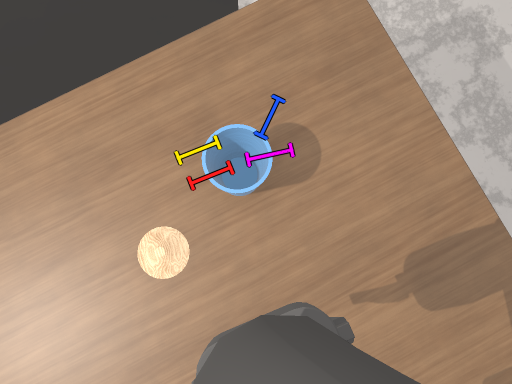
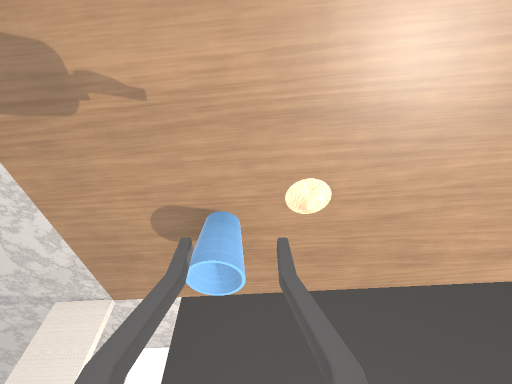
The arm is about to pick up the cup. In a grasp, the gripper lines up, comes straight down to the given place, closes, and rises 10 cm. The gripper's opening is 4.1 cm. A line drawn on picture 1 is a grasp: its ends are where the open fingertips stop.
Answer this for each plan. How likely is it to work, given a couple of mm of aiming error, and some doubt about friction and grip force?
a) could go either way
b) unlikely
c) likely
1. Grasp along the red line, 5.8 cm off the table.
c
